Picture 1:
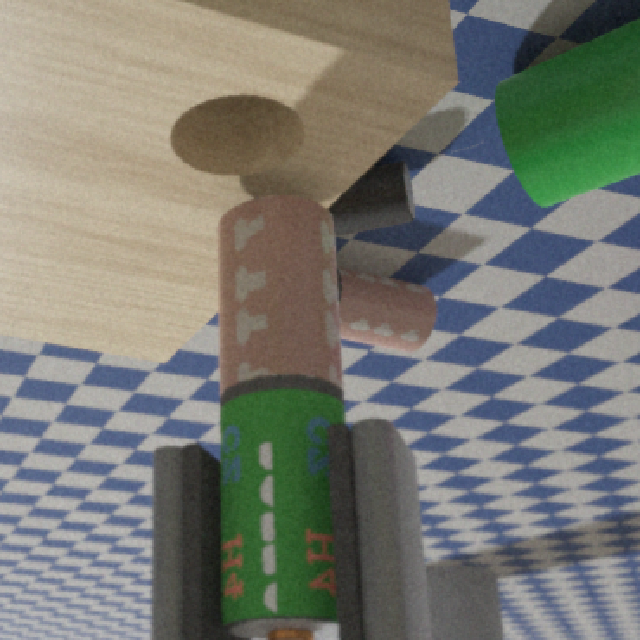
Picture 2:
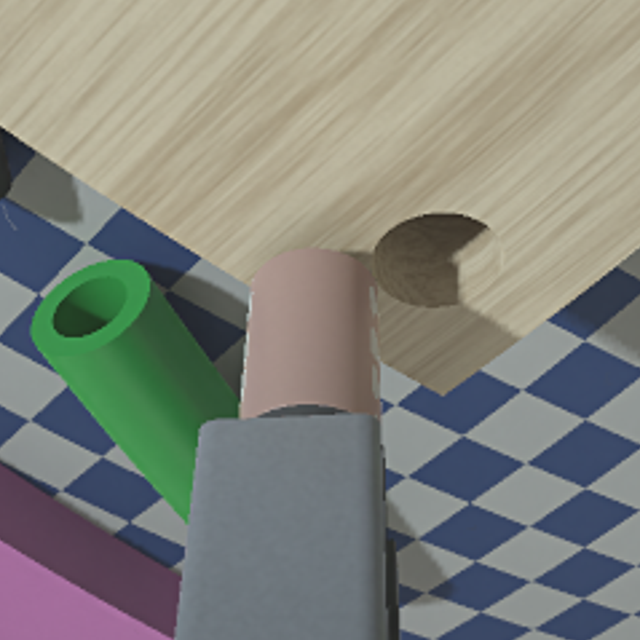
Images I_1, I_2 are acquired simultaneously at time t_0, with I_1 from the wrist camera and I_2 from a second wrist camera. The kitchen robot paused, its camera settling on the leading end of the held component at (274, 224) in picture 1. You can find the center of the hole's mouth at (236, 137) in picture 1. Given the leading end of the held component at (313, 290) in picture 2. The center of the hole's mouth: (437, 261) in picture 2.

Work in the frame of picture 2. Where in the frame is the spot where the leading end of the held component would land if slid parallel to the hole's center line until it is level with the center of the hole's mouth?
(314, 270)
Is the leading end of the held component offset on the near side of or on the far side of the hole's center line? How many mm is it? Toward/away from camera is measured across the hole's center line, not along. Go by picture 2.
Far side, 0.6 mm
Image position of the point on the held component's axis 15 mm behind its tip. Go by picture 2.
(311, 388)
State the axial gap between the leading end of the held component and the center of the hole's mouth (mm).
3.5 mm
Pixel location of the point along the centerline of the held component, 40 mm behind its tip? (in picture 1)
(286, 539)
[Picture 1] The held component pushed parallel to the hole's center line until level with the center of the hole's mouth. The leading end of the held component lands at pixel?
(273, 200)
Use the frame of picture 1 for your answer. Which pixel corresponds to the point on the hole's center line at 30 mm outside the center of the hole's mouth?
(242, 379)
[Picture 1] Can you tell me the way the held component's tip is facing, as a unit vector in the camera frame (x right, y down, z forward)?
[0.02, -0.93, 0.37]
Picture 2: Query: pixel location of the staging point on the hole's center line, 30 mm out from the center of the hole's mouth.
(455, 464)
